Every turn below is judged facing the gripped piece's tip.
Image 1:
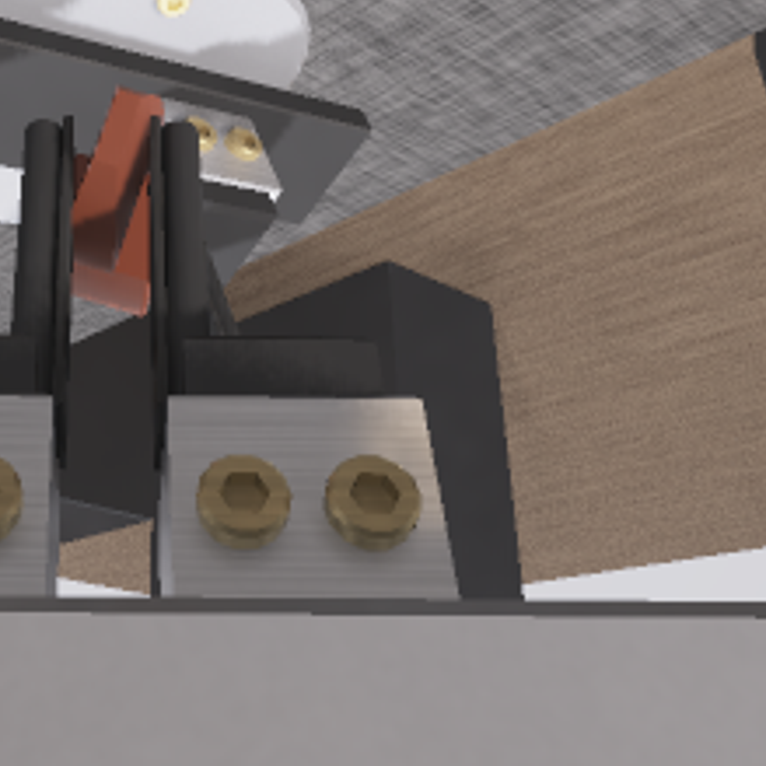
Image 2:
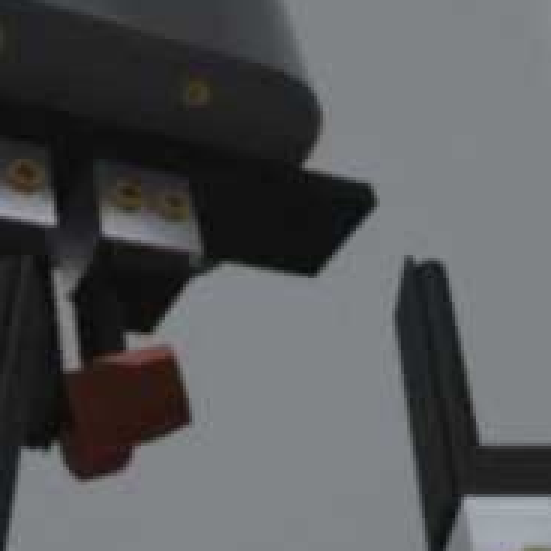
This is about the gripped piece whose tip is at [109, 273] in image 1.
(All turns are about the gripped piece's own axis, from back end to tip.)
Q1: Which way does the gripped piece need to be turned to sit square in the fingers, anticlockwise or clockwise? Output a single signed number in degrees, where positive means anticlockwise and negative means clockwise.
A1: -17
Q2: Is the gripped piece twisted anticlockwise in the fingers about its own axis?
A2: Yes
